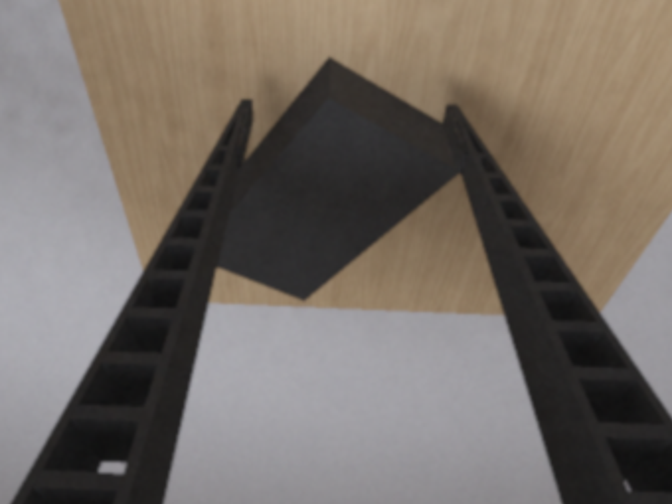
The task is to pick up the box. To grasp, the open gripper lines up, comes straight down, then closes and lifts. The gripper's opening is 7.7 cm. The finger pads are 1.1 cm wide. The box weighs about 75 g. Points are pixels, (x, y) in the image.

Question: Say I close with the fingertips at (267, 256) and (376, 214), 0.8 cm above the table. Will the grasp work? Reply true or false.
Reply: false
